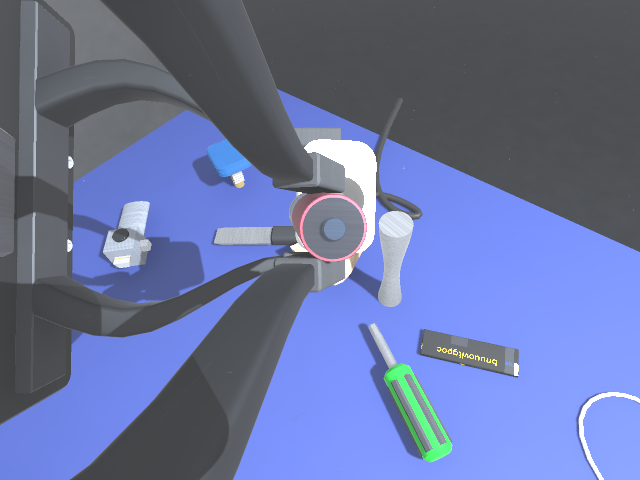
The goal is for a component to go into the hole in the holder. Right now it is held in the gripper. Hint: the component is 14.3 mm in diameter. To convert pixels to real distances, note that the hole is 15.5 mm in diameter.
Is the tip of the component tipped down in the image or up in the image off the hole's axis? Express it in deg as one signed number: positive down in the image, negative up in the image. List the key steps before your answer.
Tip at (310, 213)
50 mm back along its center line: (333, 228)
If it were straight, that would be at (324, 195)
The difference has a component of 33.2 px down in the image
At about 4.85 px/mm, that's 33.2 / 4.85 = 6.8 mm
Its rear end leans asin(6.8 / 50) = 8° that way, so its tip points up in the image
Final answer: -8
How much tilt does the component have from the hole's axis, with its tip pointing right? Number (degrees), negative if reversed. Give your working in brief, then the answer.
Tip at (310, 213)
50 mm back along its center line: (333, 228)
If it were straight, that would be at (324, 195)
The difference has a component of 9.7 px right
At about 4.83 px/mm, that's 9.7 / 4.83 = 2.0 mm
Its rear end leans asin(2.0 / 50) = 2° that way, so its tip points left
Final answer: -2
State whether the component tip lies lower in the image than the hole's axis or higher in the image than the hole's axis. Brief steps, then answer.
Tip at (310, 213), hole at (341, 199)
Gap along the axis ≈ 1.0 mm
Pushed straight in, it lands at (310, 213)
Its miss has a component of 14.0 px down in the image
Scale that way ≈ 3.03 px/mm
Offset = 14.0 / 3.03 = 4.6 mm
Final answer: lower
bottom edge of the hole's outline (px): (341, 223)
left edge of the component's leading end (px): (289, 213)
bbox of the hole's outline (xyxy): [318, 176, 364, 223]
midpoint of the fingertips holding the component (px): (325, 222)
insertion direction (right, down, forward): [-0.08, 0.01, 1.00]
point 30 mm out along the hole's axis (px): (356, 187)
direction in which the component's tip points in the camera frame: [-0.12, -0.13, 0.99]
